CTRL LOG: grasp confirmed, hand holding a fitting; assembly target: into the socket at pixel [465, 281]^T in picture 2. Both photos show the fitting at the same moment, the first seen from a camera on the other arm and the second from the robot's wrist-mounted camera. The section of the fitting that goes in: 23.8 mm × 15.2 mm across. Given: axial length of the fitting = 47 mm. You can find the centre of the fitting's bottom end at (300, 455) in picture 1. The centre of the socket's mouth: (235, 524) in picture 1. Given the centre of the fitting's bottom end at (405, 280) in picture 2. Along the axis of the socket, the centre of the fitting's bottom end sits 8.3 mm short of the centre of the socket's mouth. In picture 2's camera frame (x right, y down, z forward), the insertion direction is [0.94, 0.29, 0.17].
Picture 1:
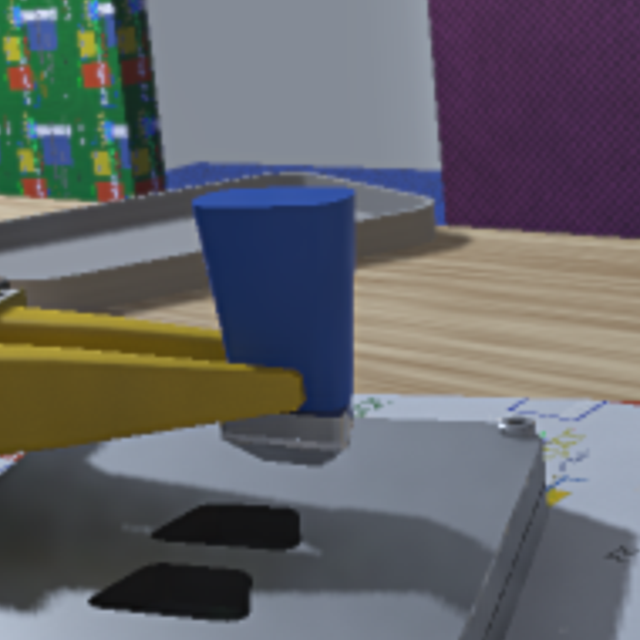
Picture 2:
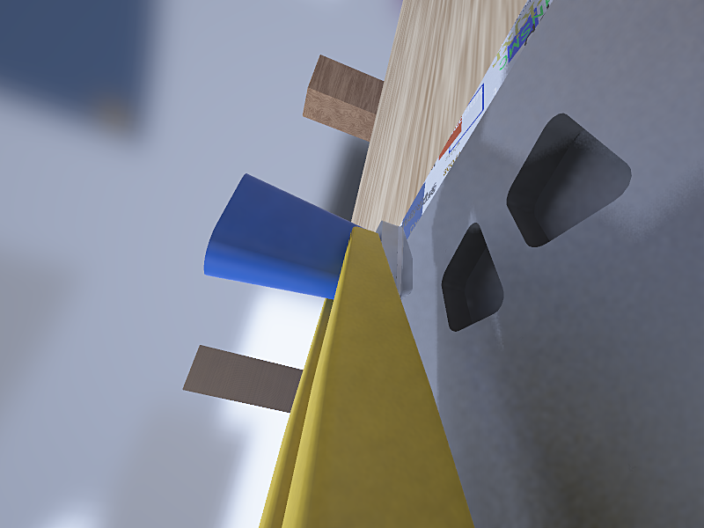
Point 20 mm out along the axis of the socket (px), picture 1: (223, 414)
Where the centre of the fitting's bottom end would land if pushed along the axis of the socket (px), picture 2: (433, 288)
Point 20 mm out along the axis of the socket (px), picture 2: (384, 255)

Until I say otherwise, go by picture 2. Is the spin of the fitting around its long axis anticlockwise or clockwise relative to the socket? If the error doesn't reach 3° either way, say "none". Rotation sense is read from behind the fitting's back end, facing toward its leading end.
Clockwise

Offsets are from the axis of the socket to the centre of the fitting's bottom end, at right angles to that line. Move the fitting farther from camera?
No
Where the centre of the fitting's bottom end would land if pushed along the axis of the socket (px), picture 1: (304, 500)
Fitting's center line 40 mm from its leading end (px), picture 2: (257, 231)

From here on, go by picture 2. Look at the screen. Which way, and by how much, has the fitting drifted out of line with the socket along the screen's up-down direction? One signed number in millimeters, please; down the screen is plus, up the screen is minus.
+4 mm

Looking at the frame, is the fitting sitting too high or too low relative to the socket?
Too low

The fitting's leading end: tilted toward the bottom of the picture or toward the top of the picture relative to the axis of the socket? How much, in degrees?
Down, 1°

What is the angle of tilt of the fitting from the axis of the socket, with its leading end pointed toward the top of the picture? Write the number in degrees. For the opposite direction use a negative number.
-1
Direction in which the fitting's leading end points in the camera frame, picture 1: [0.14, 0.97, 0.18]
